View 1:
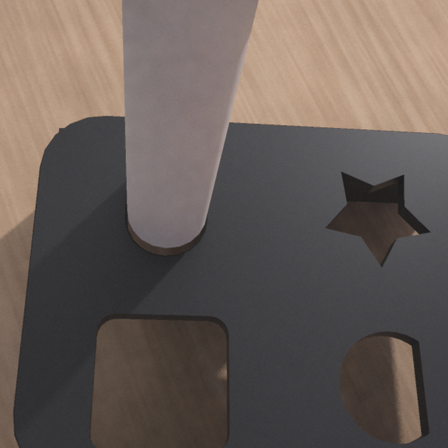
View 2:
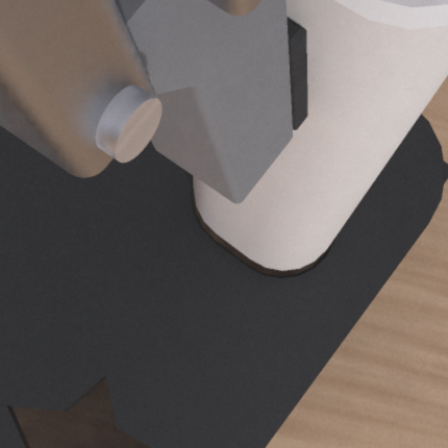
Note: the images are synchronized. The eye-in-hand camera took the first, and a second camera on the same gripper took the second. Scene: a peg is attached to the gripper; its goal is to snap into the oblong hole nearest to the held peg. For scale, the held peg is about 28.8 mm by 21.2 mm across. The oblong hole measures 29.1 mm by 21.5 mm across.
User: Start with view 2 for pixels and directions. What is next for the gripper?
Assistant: It's lined up and straight, so slide it straight in.
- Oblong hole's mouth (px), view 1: (166, 205)
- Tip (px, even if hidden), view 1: (167, 199)
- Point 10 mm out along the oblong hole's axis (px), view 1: (168, 189)
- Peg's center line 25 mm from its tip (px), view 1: (171, 156)
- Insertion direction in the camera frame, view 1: [-0.10, 0.38, 0.92]
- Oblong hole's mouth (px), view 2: (264, 208)
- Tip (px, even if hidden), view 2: (266, 204)
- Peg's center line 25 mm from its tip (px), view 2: (276, 169)
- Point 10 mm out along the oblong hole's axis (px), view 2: (268, 196)
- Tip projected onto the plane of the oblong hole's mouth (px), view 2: (264, 208)
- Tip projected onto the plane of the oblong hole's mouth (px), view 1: (166, 205)
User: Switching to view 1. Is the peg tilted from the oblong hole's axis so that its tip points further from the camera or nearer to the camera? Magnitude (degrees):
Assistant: 0°
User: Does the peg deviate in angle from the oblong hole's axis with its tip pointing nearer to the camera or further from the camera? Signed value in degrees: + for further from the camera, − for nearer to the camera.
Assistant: 0
